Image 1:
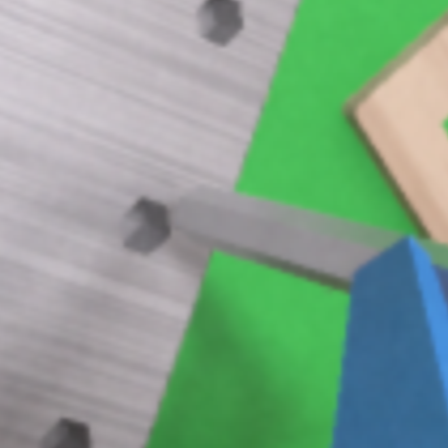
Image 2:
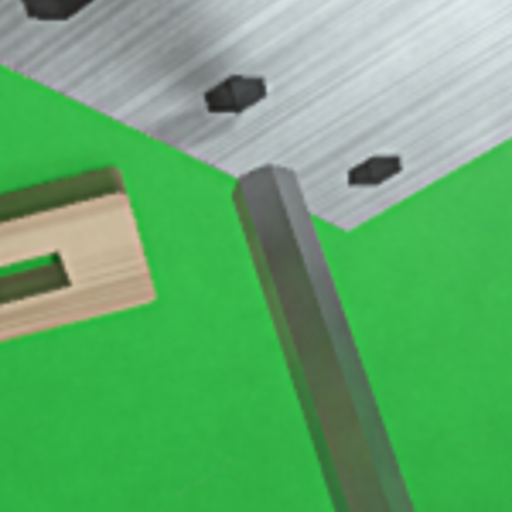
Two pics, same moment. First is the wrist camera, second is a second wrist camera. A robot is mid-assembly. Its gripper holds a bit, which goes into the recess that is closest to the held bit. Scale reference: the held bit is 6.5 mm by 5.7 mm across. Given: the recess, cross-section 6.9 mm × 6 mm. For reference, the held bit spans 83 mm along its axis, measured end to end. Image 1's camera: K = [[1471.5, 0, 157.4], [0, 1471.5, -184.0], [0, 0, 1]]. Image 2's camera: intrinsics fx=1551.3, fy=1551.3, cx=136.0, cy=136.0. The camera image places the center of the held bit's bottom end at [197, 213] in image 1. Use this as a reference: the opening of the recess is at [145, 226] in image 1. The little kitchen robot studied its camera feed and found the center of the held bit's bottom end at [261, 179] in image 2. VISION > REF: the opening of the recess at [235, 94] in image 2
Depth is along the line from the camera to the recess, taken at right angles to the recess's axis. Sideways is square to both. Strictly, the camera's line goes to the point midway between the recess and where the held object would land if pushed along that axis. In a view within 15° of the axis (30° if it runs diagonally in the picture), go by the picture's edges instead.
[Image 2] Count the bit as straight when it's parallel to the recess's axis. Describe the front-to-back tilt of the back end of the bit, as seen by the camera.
Leaning away from the camera
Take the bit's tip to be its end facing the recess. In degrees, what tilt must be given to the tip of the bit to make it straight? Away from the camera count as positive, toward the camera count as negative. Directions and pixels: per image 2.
+3°
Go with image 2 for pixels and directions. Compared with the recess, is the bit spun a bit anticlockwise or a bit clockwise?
clockwise
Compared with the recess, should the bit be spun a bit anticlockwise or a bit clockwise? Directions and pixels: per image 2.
anticlockwise
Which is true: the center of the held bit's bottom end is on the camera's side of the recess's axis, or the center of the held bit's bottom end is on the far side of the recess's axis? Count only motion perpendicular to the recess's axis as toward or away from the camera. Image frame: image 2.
Far side
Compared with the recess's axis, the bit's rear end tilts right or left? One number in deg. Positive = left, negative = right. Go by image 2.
-1
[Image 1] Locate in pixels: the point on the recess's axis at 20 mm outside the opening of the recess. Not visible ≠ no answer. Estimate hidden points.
[222, 262]
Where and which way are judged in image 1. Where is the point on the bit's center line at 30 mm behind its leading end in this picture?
[340, 254]
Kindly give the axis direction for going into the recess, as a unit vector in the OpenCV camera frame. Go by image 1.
[-0.41, 0.06, 0.91]
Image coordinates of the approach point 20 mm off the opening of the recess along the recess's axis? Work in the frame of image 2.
[291, 274]
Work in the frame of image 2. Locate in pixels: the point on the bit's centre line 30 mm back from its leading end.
[361, 472]
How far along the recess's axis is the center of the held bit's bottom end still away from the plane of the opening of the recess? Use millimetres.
7 mm
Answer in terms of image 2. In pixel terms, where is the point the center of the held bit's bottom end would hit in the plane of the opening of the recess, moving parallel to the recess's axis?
[241, 116]
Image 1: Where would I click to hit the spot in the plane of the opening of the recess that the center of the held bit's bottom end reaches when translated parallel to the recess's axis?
[170, 201]
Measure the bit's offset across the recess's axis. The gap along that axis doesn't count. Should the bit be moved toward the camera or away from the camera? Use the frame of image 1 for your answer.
toward the camera
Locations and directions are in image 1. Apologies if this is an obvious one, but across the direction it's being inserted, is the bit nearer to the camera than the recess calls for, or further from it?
further
